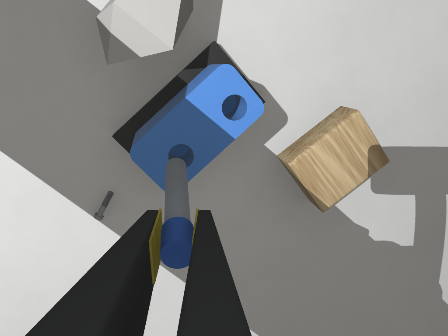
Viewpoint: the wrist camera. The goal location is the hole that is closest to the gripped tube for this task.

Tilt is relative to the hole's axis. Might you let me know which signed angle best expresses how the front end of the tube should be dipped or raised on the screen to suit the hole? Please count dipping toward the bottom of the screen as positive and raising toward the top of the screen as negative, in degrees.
+11°
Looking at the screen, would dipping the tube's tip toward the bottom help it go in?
Yes
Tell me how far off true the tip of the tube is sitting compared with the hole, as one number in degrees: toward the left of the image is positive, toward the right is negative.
-3°
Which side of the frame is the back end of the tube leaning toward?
Left
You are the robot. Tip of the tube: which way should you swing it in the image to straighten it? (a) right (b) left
b
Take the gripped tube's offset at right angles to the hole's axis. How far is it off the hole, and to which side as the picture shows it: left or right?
3.6 mm to the left
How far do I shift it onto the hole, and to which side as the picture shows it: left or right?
3.6 mm to the right
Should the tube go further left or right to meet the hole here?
right
